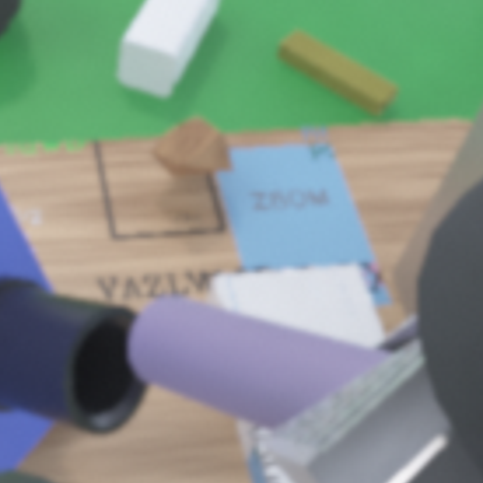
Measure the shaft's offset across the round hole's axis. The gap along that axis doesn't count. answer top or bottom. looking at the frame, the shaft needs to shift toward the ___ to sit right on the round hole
bottom
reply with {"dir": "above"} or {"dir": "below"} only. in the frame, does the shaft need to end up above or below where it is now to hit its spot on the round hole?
{"dir": "below"}
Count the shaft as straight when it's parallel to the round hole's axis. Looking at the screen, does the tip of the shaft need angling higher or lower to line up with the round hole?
Lower
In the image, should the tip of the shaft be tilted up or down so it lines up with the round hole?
down
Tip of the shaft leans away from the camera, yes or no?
Yes
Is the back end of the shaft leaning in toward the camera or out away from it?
toward
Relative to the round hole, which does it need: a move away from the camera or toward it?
away
